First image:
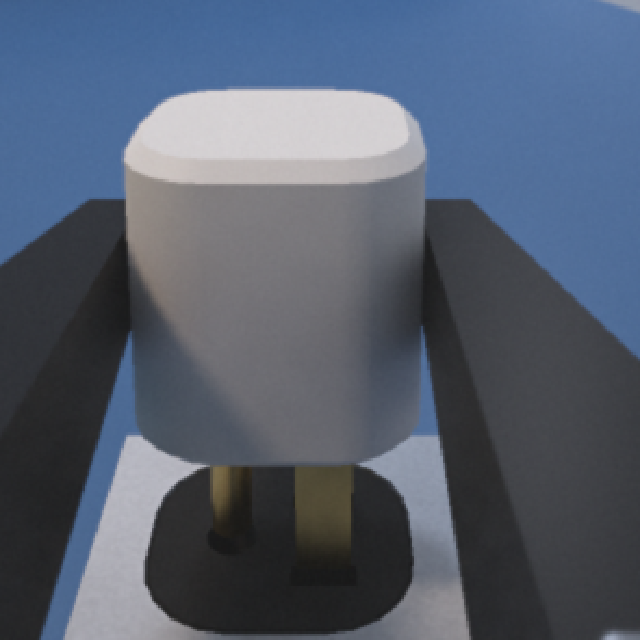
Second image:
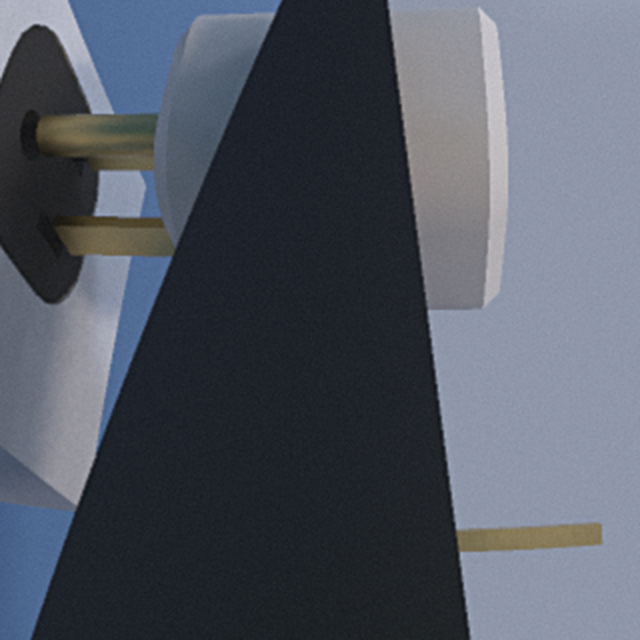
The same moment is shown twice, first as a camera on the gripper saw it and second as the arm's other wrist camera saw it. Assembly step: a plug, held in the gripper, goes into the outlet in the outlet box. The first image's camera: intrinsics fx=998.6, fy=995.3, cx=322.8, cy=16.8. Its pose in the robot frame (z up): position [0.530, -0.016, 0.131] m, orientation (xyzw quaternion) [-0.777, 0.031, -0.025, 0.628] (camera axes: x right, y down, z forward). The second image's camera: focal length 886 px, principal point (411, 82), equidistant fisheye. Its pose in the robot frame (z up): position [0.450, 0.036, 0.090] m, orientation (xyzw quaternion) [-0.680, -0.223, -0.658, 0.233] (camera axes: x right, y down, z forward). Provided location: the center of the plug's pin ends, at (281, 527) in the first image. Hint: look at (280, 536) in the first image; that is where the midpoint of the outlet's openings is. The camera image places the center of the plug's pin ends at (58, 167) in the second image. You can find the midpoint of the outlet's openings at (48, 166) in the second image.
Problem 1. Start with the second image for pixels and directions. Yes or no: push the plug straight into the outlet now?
Yes. It's lined up and straight, so slide it straight in.
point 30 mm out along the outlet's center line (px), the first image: (278, 309)
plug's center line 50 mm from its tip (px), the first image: (277, 133)
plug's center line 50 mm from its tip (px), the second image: (483, 162)
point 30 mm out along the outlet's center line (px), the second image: (293, 165)
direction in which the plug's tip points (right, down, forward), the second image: [-1.00, 0.02, 0.02]
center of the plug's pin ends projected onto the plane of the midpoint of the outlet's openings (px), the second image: (48, 167)
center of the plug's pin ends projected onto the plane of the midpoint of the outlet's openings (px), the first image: (281, 536)
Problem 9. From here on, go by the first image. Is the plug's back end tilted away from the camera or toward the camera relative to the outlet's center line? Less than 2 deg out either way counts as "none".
none
